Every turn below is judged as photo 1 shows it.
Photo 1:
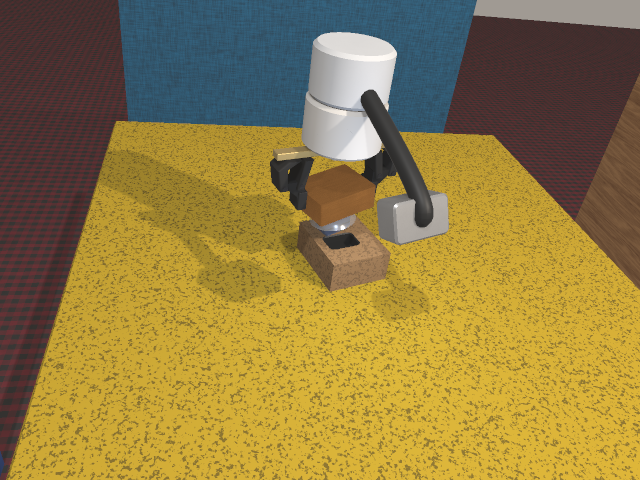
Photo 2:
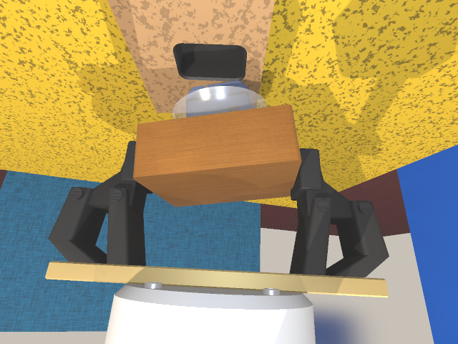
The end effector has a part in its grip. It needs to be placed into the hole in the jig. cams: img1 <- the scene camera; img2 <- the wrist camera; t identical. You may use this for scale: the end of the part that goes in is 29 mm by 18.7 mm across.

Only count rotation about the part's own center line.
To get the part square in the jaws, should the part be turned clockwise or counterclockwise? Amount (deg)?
Clockwise, 8.0 degrees
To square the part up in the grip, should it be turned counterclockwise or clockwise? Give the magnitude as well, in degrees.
Clockwise, 8.0 degrees
